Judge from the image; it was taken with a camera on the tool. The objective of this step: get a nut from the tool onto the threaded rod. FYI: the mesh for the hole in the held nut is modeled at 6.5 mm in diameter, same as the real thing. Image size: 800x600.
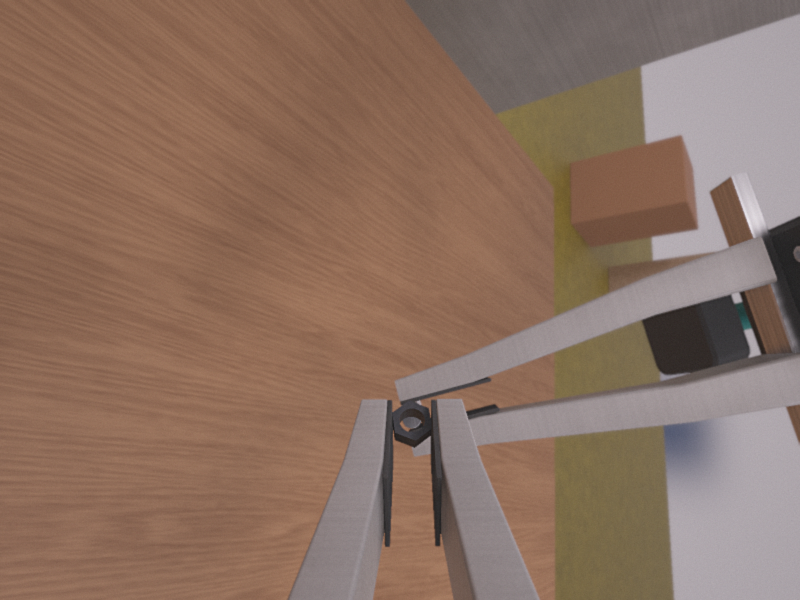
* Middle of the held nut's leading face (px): [411, 428]
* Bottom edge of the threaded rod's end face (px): [411, 428]
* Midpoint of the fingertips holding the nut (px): [411, 430]
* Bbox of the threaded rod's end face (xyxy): [401, 409, 420, 428]
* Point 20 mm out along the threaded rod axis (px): [411, 424]
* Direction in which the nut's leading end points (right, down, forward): [-0.05, 0.59, 0.80]
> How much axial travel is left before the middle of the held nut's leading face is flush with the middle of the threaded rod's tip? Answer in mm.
Hard to tell from nearly end-on: roughly 8 to 26 mm. A side view would help.
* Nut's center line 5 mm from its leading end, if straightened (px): [411, 430]
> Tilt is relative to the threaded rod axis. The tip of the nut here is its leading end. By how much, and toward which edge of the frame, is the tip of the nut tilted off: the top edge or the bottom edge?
29° toward the bottom edge
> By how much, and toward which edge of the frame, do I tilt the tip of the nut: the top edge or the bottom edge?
29° toward the top edge
